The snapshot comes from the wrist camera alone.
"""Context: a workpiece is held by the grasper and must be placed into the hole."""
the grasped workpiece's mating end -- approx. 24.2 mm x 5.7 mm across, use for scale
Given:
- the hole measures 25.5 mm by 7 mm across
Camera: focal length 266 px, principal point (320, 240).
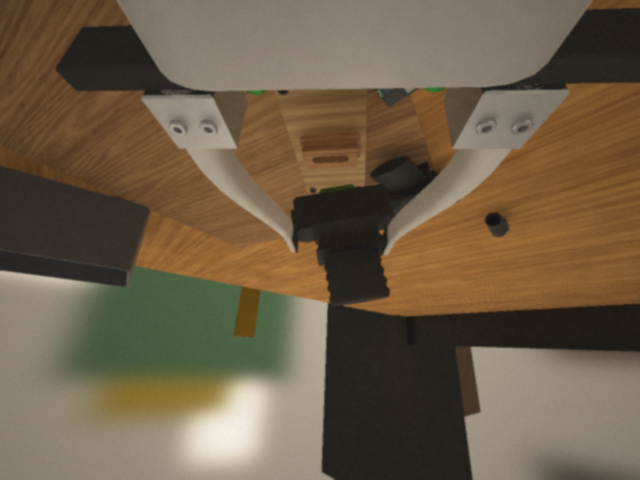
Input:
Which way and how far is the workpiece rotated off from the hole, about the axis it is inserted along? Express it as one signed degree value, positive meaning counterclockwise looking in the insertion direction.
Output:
-5°

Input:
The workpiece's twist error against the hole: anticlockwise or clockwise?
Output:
The twist error is clockwise.
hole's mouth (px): (330, 159)
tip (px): (336, 188)
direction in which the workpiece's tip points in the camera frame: [-0.15, -0.89, 0.43]
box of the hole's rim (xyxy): [312, 155, 348, 163]
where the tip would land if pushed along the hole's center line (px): (337, 159)

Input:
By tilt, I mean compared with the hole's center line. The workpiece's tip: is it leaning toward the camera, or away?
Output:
away

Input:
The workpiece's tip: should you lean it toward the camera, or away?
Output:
toward
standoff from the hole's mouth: 23.8 mm

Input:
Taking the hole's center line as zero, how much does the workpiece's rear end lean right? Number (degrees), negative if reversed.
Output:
11

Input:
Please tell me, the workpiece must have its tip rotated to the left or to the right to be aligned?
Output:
To the right.
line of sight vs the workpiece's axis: 55°
